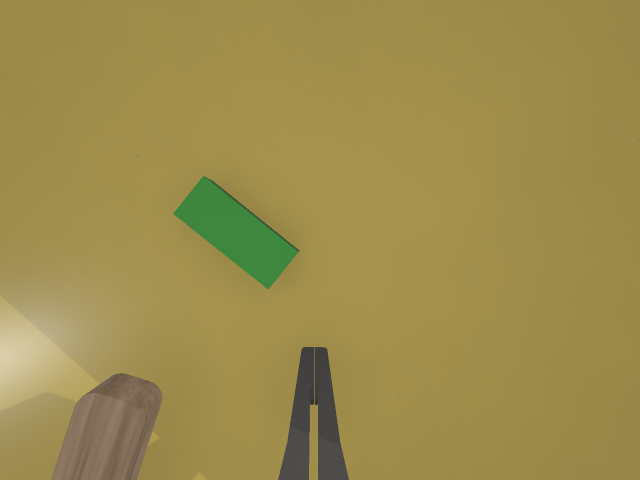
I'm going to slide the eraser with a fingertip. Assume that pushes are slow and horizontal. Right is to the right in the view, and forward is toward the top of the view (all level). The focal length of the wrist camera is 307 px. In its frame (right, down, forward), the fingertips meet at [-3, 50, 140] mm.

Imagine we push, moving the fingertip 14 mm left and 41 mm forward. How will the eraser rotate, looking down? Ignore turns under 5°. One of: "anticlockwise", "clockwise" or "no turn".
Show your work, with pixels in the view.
The push goes from [314, 349] to [283, 261].
In the view, it goes mostly up.
The center of mass is at [239, 233].
The push's line passes right of the center of mass.
Pushing up, right of the center of mass, turns it counterclockwise.
Answer: anticlockwise
